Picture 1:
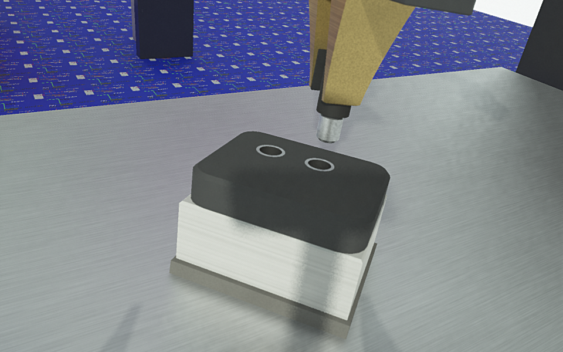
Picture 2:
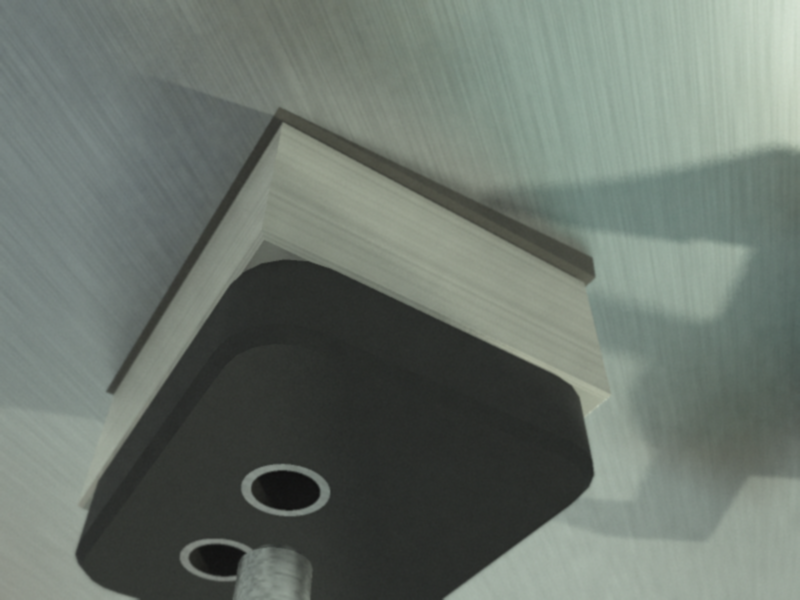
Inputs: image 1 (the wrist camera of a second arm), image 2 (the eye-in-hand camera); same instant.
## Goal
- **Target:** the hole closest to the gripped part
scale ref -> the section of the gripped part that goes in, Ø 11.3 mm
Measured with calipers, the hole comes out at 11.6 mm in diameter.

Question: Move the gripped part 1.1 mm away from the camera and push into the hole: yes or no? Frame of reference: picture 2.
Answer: Yes. It's already straight, so go ahead.
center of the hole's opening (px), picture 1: [319, 164]
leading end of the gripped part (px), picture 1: [326, 140]
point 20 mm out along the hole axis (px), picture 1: [327, 126]
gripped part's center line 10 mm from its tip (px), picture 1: [330, 120]
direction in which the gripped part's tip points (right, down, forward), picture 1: [-0.16, 0.89, 0.43]
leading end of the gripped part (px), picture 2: [276, 557]
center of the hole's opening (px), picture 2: [285, 490]
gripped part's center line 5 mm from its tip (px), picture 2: [273, 587]
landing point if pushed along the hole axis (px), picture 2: [285, 486]
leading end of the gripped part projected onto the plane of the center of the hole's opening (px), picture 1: [321, 164]
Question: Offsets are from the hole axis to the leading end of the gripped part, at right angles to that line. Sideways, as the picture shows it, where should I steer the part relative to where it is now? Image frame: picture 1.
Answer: Further left
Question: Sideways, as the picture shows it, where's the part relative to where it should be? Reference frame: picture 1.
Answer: Too far right
